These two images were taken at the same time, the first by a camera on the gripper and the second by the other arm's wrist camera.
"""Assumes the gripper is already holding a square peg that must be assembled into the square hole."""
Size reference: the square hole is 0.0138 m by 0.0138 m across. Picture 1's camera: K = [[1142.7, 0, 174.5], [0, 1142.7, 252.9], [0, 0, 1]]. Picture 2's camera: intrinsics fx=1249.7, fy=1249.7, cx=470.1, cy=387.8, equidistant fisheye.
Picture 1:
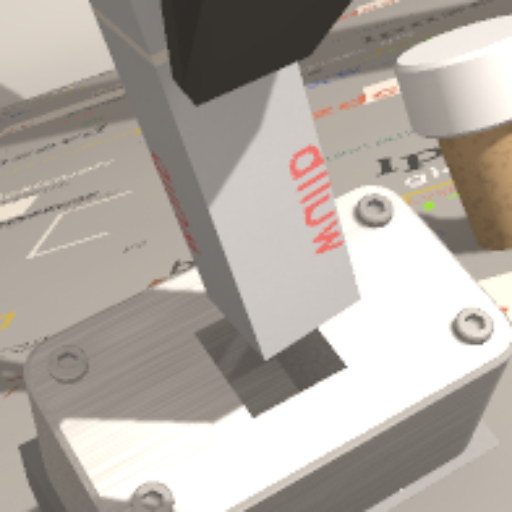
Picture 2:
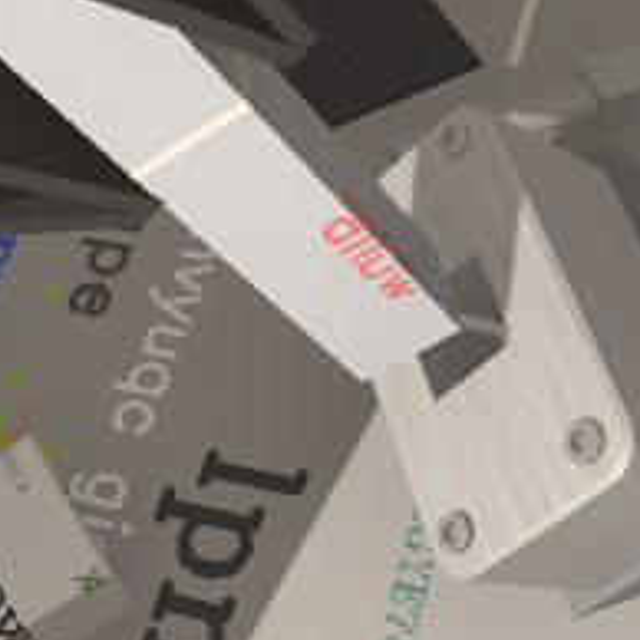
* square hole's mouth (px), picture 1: [269, 349]
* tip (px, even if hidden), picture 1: [284, 302]
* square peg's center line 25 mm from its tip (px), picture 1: [229, 142]
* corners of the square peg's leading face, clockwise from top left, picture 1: [218, 301], [298, 251], [352, 303], [269, 357]
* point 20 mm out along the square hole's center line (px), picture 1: [281, 258]
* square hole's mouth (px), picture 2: [455, 326]
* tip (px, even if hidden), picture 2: [403, 317]
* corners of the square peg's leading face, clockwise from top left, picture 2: [353, 303], [434, 258], [456, 331], [370, 377]
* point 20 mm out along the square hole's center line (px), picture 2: [339, 289]
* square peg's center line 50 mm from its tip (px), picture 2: [136, 49]
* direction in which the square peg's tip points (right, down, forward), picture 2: [0.45, 0.45, 0.77]
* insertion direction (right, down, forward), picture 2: [0.65, 0.17, 0.74]
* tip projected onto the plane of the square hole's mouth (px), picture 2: [458, 334]
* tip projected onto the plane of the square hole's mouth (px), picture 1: [278, 345]

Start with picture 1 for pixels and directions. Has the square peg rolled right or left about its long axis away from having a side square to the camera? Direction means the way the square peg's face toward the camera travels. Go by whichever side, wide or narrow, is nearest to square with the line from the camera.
right

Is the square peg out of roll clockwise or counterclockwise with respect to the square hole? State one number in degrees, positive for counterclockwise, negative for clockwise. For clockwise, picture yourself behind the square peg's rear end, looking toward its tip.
0

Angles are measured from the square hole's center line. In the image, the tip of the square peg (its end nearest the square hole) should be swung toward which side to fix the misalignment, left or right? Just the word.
left

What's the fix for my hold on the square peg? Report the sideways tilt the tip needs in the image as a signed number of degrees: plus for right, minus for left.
-18°

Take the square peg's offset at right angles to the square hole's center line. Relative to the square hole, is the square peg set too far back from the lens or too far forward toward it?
Too far back from the lens, 1 mm.

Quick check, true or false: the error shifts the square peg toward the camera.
False

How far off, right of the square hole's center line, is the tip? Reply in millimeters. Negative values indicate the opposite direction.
1

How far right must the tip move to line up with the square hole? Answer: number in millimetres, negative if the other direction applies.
-1

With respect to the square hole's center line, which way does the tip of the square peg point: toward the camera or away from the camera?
toward
